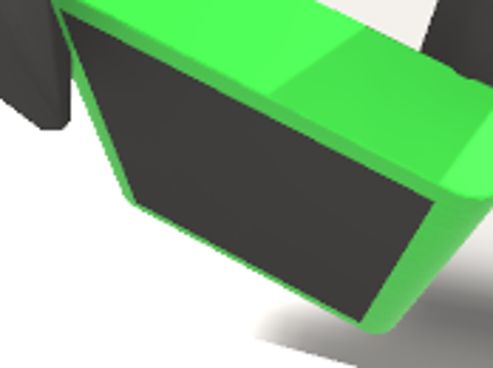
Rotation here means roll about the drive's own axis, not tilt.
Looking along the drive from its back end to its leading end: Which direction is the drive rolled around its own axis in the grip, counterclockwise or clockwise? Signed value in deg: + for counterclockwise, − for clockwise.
-29
